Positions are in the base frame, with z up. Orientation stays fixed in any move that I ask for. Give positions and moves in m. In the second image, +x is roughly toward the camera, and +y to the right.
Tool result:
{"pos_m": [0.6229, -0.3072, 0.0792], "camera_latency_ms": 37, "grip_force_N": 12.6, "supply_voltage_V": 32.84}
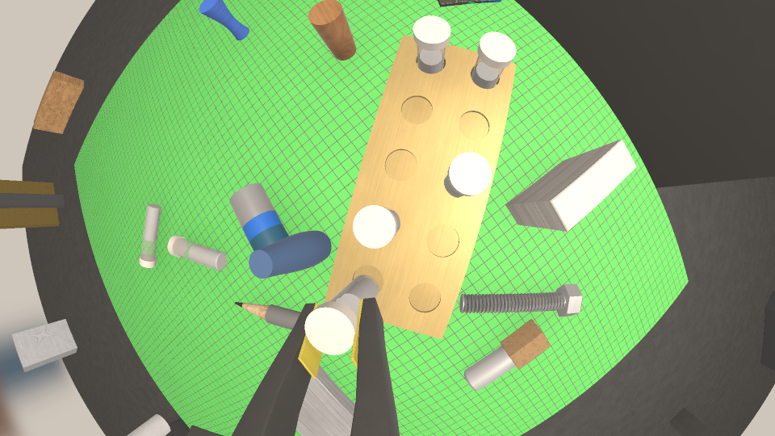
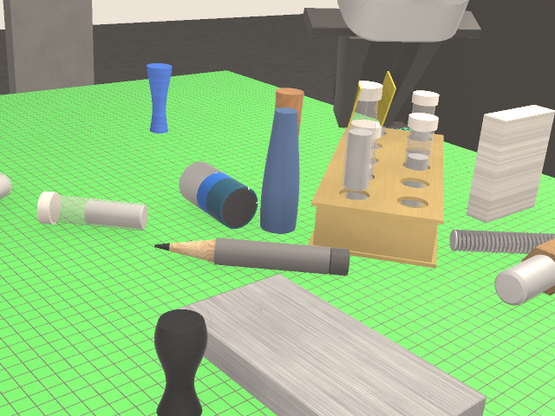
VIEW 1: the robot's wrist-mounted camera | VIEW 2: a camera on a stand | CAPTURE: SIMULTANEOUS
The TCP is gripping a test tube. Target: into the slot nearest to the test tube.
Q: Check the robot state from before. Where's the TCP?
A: [0.6229, -0.3072, 0.0792]
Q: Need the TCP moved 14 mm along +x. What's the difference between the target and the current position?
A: [0.0140, 0.0000, 0.0000]
